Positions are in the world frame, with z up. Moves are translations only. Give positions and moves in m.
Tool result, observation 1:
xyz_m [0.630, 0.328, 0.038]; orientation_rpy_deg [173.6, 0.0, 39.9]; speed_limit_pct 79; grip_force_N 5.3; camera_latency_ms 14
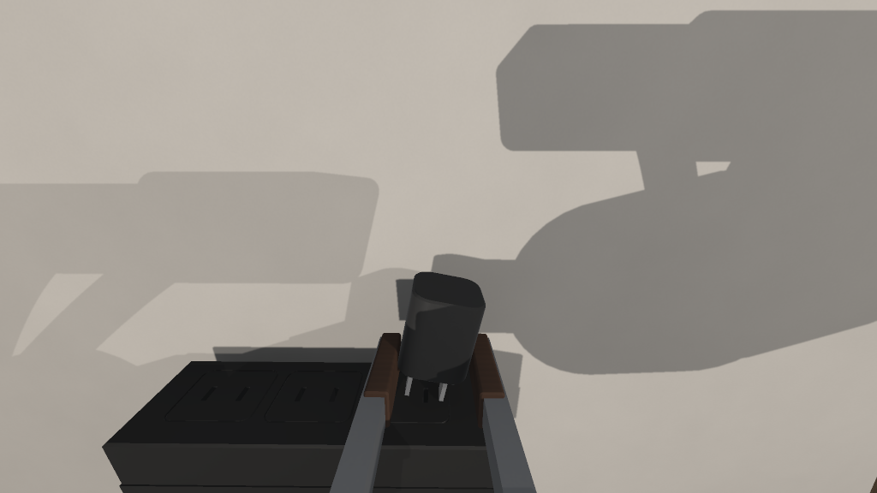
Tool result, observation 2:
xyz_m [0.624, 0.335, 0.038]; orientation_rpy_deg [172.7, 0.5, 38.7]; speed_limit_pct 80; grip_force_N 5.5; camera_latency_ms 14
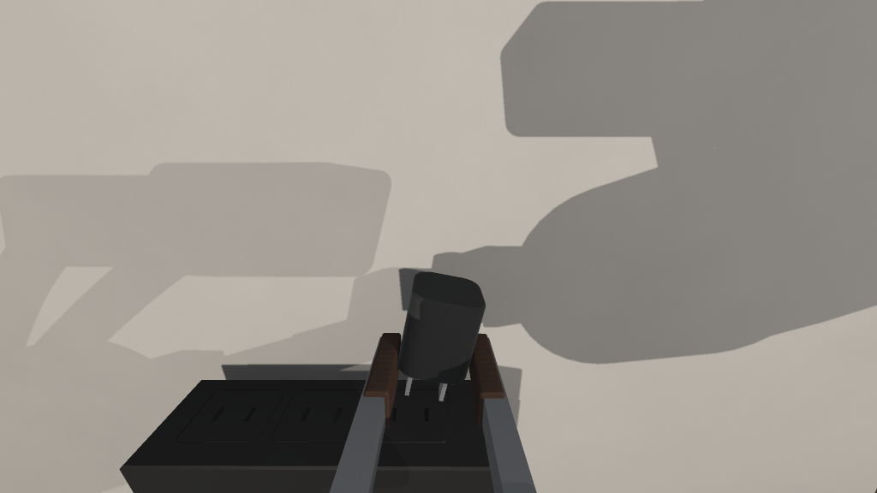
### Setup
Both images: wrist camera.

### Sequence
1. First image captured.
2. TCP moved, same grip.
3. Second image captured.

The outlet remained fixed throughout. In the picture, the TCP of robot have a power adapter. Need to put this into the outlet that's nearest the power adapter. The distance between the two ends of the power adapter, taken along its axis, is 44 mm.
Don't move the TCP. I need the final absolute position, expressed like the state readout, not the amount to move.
[0.624, 0.335, 0.038]
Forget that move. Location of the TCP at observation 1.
[0.630, 0.328, 0.038]
